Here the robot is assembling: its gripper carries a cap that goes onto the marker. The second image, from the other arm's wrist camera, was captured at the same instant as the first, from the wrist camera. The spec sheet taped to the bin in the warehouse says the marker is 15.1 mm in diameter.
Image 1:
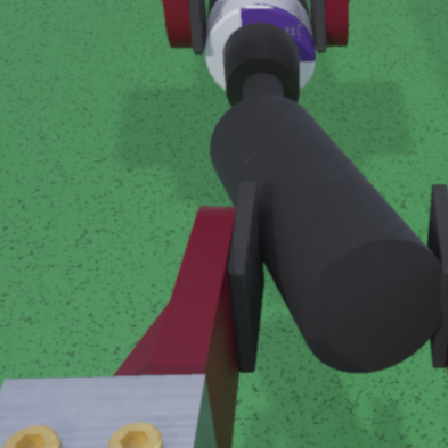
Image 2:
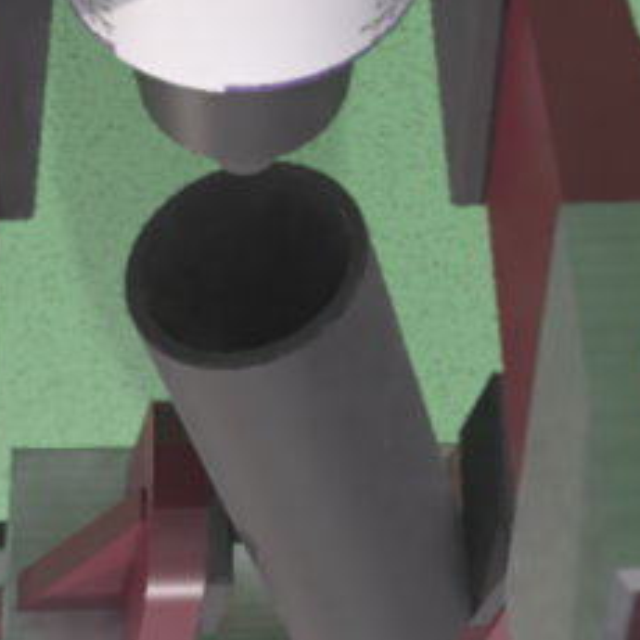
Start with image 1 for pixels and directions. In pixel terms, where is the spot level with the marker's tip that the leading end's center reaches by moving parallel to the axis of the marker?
[263, 107]
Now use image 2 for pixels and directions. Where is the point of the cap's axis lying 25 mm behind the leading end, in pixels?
[316, 432]
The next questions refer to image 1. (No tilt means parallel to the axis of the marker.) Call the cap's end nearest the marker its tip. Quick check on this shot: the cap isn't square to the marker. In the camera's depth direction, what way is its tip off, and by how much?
Away from the camera, 9°
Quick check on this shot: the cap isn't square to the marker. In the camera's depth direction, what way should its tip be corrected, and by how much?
Toward the camera, 9°
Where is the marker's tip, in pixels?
[264, 116]
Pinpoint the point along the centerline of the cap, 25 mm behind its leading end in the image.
[308, 208]
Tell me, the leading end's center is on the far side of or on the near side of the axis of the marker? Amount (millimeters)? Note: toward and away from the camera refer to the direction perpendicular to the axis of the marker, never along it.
1.8 mm to the near side
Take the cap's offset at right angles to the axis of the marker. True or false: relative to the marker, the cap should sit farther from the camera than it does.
True
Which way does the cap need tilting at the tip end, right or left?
Right
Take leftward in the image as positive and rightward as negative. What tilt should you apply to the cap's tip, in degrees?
-13°
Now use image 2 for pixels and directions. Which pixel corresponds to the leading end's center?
[245, 258]
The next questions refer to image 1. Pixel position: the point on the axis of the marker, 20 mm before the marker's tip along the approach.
[267, 176]
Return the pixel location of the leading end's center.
[265, 146]
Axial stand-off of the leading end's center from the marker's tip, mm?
13.5 mm
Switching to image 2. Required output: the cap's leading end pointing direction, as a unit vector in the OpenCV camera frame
[-0.11, -0.68, -0.72]
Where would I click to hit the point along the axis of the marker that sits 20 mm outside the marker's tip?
[246, 276]
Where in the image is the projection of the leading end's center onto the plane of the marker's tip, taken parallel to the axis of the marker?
[244, 168]
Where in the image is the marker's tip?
[245, 145]
